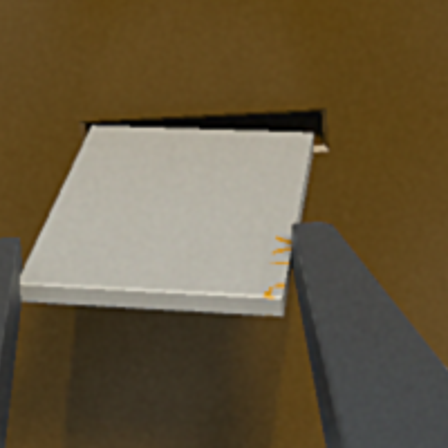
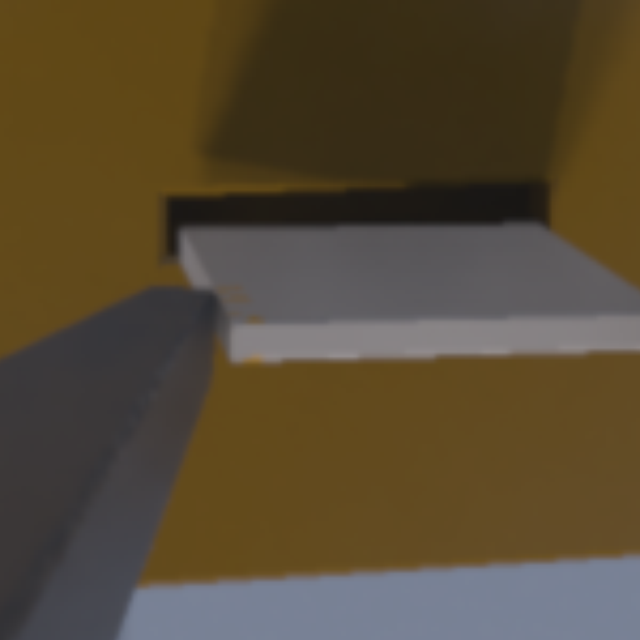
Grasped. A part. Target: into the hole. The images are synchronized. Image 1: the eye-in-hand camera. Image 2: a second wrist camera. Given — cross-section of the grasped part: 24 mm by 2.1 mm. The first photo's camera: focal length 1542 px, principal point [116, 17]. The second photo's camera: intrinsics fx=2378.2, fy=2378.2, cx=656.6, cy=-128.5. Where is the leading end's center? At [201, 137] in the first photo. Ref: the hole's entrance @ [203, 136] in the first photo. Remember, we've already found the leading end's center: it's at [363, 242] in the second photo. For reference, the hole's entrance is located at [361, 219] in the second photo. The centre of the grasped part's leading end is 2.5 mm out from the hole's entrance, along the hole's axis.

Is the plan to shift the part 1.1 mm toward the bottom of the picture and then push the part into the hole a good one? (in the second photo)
Not yet. That move goes the wrong way. Swing the part's tail end 6° to the left, pivoting on its leading end. Twist it 2° anticlockwise, as seen from its tail end. Move the part 1.1 mm toward the top of the picture. Then guide it straight in.
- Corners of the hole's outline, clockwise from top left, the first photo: [84, 125], [321, 112], [324, 147], [88, 158]
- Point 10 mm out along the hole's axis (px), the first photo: [199, 178]
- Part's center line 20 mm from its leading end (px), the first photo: [170, 231]
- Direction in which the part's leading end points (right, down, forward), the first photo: [0.20, -0.38, 0.90]
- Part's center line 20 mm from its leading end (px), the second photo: [416, 295]
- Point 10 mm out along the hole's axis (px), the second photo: [369, 246]
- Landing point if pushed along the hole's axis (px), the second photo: [361, 235]
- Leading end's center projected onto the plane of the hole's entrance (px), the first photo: [202, 127]
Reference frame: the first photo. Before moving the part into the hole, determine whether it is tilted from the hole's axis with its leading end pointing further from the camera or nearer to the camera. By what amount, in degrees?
Nearer, 2°
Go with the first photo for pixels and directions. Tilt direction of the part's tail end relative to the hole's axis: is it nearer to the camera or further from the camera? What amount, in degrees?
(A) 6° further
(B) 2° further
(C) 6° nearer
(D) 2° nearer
B
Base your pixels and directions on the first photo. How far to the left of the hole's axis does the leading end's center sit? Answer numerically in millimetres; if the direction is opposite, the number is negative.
0.2
